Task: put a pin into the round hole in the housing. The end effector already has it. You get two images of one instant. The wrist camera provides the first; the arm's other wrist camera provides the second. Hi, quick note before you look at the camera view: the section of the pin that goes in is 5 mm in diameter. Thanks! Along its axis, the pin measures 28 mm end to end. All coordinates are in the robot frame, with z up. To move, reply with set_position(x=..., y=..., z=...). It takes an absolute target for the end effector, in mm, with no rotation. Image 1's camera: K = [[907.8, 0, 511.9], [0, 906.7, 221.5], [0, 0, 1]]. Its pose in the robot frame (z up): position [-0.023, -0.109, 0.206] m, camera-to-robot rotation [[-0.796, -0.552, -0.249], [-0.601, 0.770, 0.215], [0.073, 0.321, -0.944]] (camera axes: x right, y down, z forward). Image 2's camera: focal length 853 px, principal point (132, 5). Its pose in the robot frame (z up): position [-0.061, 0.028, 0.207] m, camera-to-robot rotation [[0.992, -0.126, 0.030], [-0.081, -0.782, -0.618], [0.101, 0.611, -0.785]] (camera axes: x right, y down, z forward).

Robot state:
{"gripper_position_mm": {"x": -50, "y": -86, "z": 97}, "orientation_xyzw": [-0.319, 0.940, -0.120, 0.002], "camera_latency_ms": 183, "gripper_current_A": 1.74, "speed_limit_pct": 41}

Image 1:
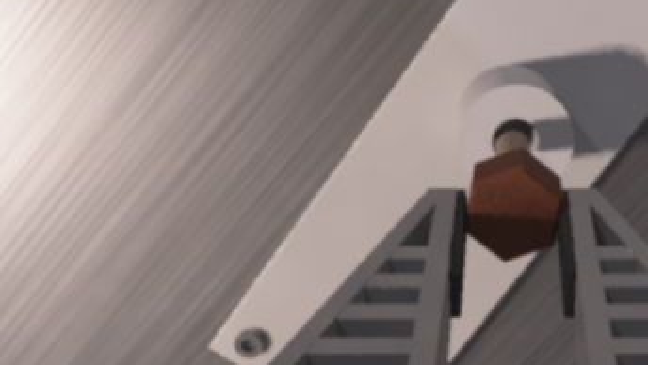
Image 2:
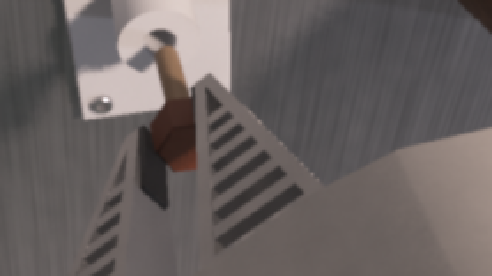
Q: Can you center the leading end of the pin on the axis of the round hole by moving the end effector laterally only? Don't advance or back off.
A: set_position(x=-51, y=-86, z=97)

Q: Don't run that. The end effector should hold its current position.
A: set_position(x=-50, y=-86, z=97)
